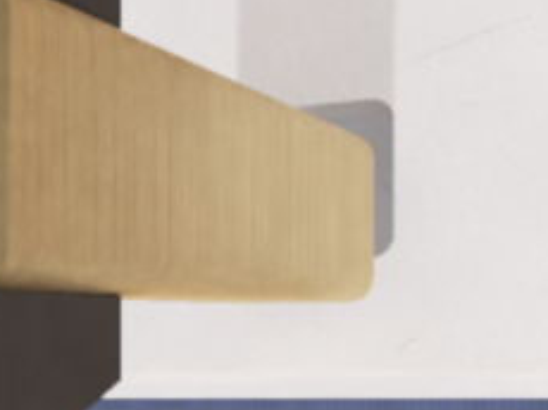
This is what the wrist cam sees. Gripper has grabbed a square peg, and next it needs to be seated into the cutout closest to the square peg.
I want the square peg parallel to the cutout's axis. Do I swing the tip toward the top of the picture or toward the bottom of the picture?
Down
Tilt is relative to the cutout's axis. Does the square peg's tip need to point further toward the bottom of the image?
Yes
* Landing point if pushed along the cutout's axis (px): (311, 232)
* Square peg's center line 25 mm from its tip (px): (220, 206)
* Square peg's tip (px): (290, 220)
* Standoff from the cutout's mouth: 8.8 mm
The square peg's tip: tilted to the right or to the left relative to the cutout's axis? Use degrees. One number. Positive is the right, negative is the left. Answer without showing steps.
0.3
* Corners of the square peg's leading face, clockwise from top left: (212, 143), (373, 132), (373, 302), (212, 303)
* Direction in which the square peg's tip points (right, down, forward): [0.48, 0.00, 0.88]
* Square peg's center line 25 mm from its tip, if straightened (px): (220, 178)
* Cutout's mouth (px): (314, 182)
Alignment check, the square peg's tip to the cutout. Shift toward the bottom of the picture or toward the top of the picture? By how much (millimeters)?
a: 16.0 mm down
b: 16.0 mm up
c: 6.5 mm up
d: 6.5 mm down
c
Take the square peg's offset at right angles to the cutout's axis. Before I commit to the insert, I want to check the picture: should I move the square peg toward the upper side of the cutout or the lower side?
Move it toward the upper side in the picture.
